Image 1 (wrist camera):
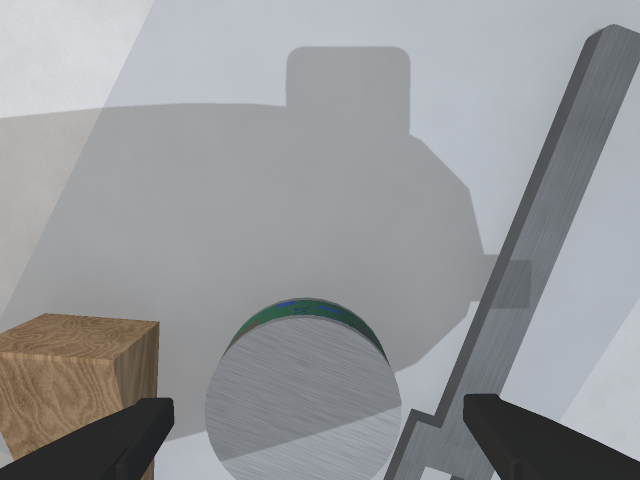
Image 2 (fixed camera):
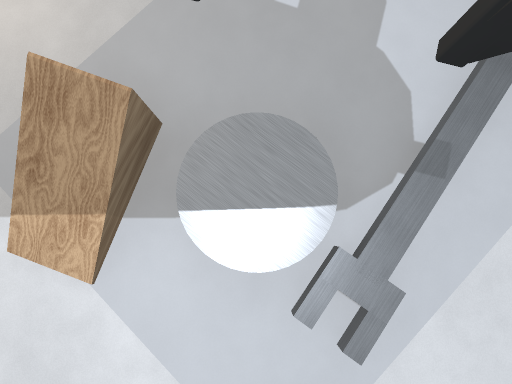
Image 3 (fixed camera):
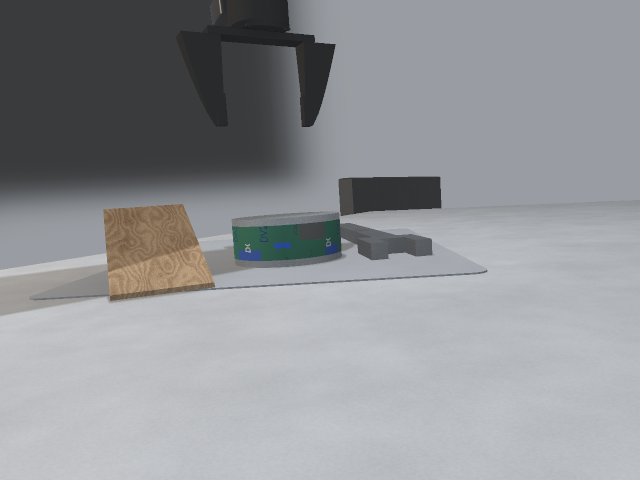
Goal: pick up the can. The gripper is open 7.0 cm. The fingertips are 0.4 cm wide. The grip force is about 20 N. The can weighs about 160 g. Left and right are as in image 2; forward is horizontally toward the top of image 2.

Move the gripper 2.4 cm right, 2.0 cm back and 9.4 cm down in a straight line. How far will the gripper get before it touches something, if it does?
About 8.0 cm
